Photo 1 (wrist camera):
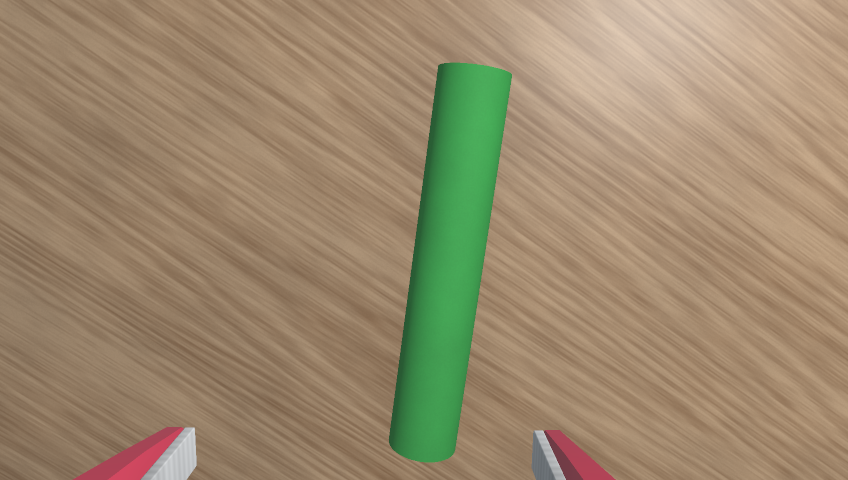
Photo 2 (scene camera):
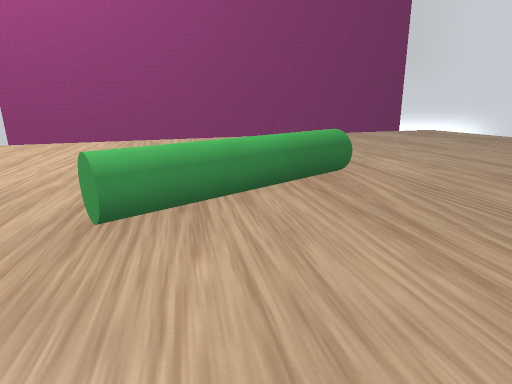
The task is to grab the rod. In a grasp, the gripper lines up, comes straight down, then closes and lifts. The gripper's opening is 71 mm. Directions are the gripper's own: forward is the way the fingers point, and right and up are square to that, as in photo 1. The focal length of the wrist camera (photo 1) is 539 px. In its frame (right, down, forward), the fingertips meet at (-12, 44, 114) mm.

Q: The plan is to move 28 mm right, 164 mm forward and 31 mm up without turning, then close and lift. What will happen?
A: It's held firmly, and lifts cleanly.

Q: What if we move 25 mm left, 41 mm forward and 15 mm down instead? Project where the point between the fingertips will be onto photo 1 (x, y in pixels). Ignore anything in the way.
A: (292, 420)

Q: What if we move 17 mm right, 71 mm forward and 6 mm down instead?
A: (434, 355)

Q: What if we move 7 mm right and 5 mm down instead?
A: (399, 467)

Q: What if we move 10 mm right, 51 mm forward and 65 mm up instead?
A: (417, 145)

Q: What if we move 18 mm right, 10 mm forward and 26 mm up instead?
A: (448, 315)

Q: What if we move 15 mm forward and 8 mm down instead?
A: (370, 446)
